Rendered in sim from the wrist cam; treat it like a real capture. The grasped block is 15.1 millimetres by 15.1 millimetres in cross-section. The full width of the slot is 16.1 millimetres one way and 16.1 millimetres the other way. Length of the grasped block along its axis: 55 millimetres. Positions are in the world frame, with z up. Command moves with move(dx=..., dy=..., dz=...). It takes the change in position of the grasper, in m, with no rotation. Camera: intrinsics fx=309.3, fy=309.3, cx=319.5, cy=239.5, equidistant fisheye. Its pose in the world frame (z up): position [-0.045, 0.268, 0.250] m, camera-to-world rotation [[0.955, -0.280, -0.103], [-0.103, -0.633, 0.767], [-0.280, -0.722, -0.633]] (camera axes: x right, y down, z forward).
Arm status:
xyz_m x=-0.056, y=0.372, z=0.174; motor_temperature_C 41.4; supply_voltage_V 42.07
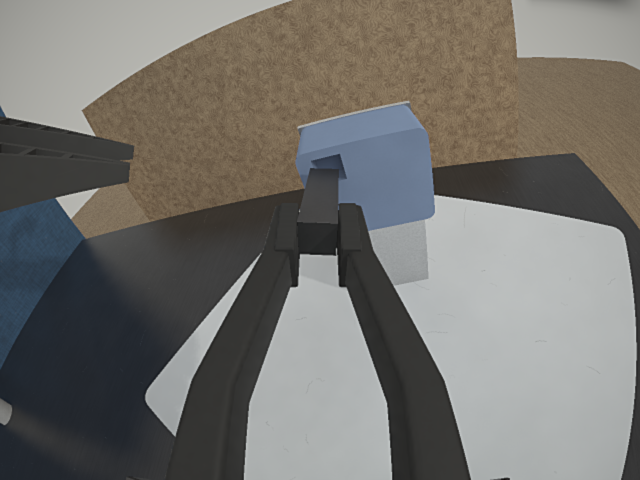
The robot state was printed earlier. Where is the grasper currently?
x=-0.056, y=0.372, z=0.174
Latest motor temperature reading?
41.4 C
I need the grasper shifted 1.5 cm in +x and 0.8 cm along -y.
move(dx=0.015, dy=-0.008, dz=0.000)
